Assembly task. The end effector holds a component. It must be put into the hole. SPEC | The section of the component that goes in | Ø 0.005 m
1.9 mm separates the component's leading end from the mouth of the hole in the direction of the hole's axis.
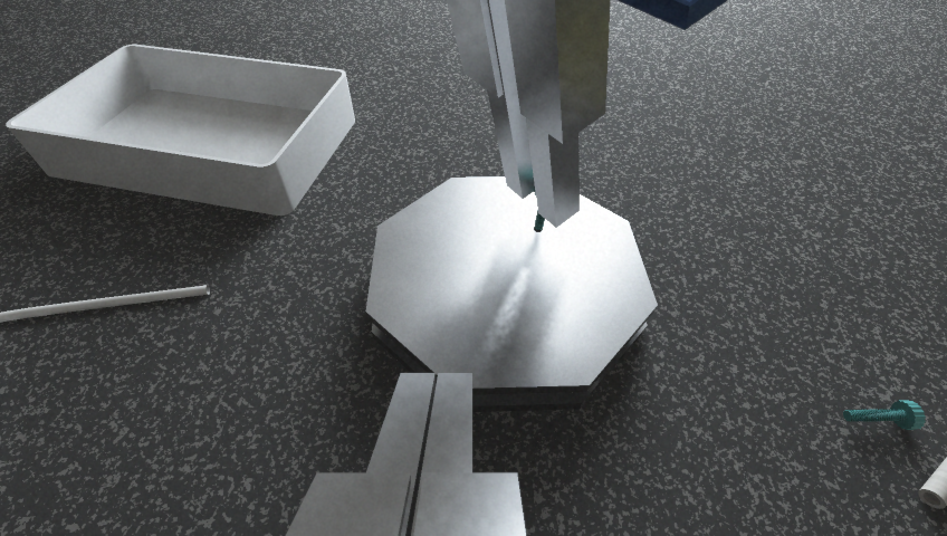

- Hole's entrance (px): (538, 228)
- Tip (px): (538, 227)
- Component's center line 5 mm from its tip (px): (540, 220)
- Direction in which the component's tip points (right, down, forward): [-0.04, 0.62, 0.78]
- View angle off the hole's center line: 46 degrees
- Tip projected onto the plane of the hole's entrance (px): (538, 229)
